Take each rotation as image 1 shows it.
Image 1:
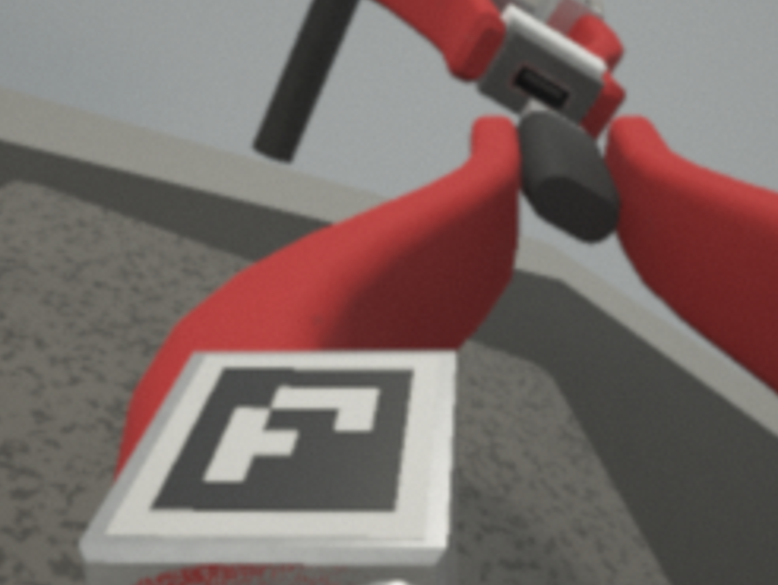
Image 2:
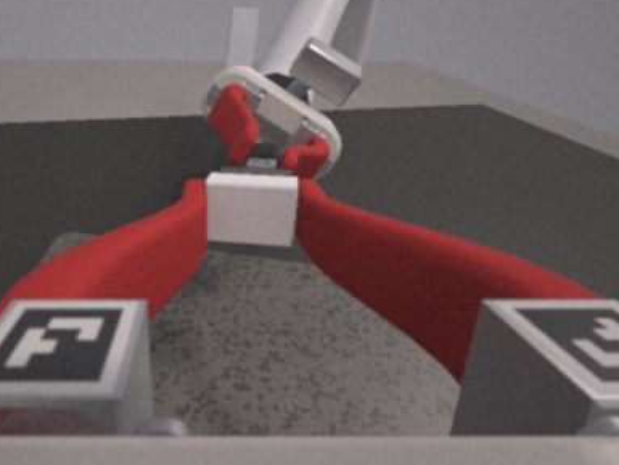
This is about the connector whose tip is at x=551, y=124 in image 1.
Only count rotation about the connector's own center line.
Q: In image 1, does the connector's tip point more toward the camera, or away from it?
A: away

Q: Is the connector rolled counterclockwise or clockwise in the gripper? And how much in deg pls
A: clockwise, 31 degrees
